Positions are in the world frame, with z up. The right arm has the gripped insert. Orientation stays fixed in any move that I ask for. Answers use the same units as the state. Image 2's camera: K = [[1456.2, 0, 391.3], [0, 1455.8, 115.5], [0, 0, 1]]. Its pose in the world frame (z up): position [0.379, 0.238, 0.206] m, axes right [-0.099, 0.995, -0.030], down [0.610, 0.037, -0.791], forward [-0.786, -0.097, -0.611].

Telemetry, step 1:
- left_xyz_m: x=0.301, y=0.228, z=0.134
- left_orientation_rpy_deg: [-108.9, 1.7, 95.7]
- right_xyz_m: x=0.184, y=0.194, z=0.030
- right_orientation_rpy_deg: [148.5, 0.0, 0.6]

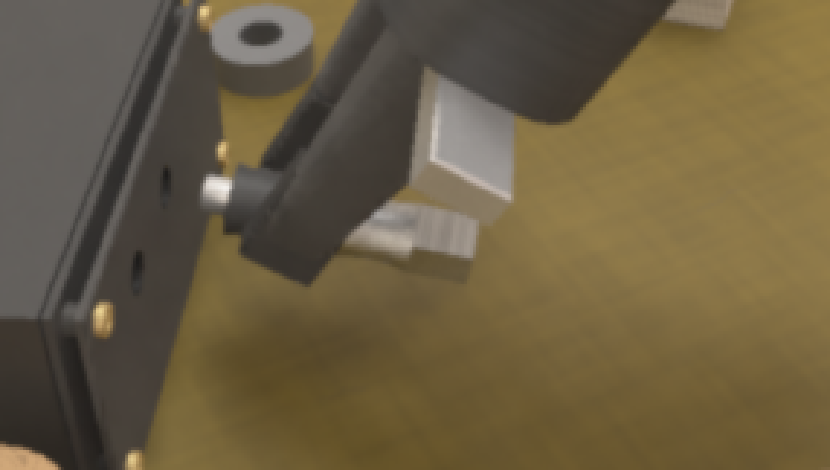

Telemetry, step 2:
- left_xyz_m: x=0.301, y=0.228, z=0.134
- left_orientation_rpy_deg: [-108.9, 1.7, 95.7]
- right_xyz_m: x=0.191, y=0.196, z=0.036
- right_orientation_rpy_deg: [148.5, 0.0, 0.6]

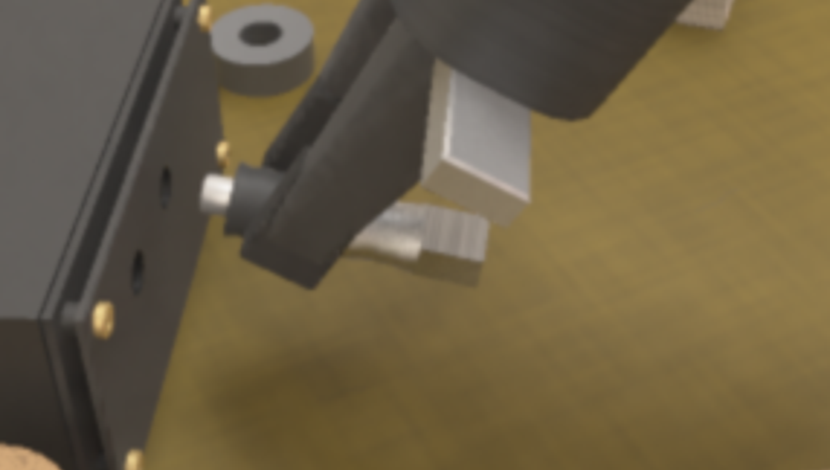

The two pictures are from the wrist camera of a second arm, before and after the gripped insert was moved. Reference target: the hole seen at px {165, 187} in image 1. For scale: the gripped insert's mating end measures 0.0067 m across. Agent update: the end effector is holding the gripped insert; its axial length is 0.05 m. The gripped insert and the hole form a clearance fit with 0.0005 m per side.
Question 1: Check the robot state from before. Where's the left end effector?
x=0.301, y=0.228, z=0.134
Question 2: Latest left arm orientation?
[-108.9, 1.7, 95.7]
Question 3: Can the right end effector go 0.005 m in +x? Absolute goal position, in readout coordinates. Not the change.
x=0.196, y=0.196, z=0.036
